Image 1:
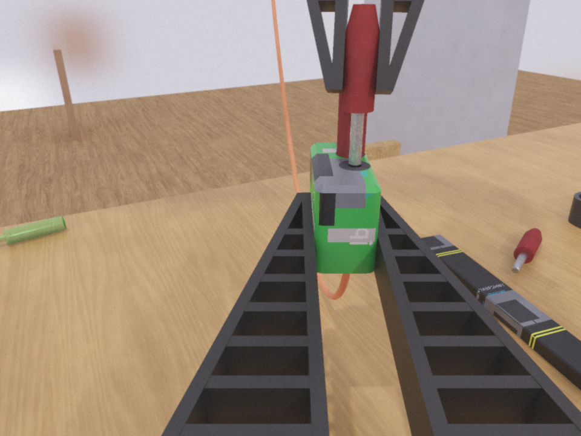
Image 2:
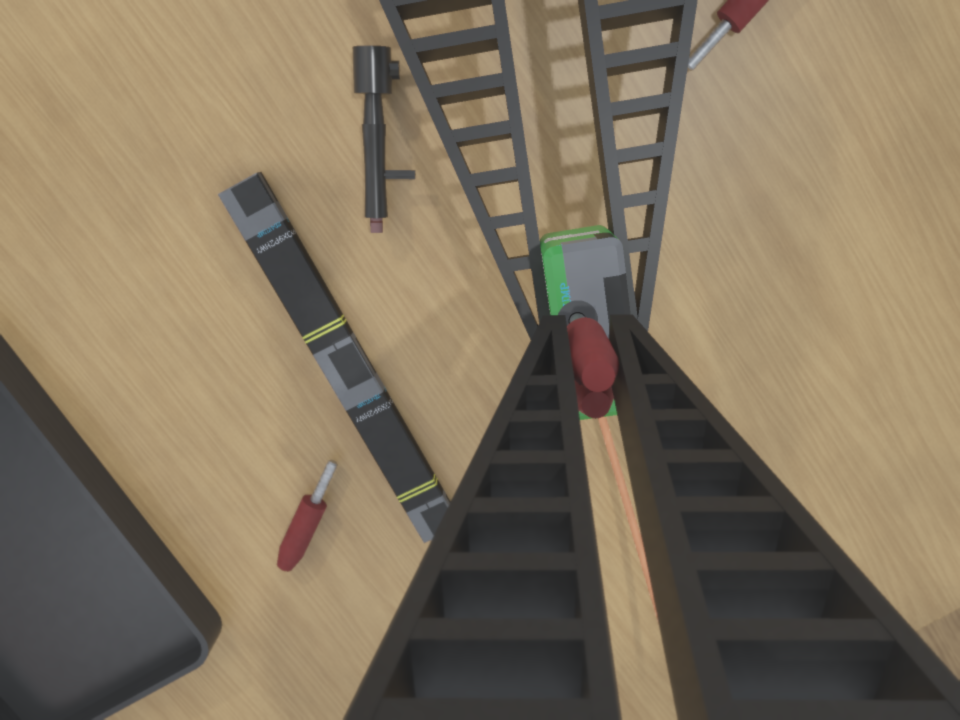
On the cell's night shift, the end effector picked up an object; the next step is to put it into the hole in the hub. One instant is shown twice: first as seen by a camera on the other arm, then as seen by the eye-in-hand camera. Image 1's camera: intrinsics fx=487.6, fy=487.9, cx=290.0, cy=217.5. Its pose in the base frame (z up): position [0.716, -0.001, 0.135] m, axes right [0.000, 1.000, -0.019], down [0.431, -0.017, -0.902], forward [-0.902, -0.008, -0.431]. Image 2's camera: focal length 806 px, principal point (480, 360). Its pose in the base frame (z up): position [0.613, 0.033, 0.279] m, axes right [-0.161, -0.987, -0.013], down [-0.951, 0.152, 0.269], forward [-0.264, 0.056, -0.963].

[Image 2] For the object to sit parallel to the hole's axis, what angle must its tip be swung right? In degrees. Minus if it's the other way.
0

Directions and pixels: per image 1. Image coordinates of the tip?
(354, 164)

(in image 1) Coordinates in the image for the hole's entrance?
(354, 165)

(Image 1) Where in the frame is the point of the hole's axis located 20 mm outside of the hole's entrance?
(358, 103)

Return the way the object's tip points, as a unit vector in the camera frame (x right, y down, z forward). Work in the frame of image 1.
[0.00, 0.90, 0.43]

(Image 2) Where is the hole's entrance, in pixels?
(577, 320)

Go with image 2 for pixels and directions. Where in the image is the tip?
(577, 320)

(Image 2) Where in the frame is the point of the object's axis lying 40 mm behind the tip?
(594, 364)

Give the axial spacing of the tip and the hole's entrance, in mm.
0 mm

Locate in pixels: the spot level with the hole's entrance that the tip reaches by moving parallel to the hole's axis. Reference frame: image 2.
(577, 320)

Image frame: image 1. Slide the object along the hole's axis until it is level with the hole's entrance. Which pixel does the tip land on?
(354, 165)
